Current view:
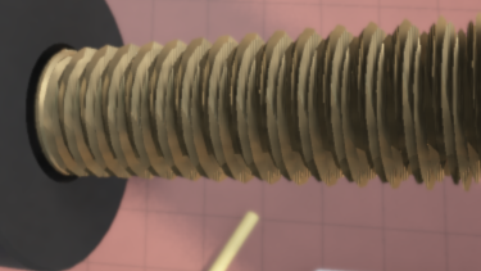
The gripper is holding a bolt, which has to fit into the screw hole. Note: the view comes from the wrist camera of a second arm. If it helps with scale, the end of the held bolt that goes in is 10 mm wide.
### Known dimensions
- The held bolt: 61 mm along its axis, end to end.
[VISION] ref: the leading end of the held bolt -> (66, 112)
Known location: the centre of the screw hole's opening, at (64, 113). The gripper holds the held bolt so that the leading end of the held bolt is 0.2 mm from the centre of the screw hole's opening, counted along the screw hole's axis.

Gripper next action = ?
It's lined up and straight, so push it straight in.
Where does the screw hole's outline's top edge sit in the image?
(62, 43)
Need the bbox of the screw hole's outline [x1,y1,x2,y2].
[25, 43, 99, 183]
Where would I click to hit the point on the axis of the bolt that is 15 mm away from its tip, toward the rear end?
(268, 107)
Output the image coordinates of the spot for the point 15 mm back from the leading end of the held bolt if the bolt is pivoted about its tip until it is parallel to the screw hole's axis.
(268, 107)
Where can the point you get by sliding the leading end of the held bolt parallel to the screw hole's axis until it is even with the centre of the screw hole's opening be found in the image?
(64, 113)
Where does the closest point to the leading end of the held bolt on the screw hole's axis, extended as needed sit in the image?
(66, 112)
